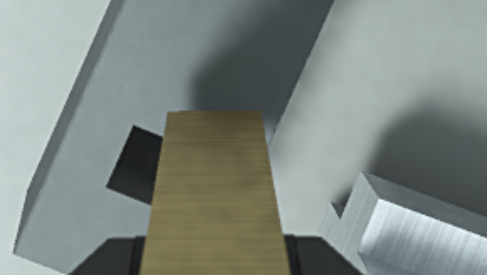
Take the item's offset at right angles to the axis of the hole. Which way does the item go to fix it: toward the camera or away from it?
Away from the camera, 7.1 mm.
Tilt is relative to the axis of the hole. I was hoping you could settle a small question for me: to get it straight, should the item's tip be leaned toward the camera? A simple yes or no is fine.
Yes
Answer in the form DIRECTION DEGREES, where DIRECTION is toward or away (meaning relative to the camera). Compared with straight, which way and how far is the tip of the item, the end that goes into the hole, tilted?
away 2.9
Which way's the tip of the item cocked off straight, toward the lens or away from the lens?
Away
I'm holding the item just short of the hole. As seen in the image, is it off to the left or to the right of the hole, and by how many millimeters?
To the right, 9.8 mm
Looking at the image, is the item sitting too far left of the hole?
No
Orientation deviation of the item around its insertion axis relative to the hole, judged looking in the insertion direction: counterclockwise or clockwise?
counterclockwise
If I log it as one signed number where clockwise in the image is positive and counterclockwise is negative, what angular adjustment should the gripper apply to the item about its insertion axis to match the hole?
24.1°
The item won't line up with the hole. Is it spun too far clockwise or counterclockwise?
It's spun 24.1° too far counterclockwise.
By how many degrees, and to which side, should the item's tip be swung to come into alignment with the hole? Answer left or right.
4.2 degrees, left
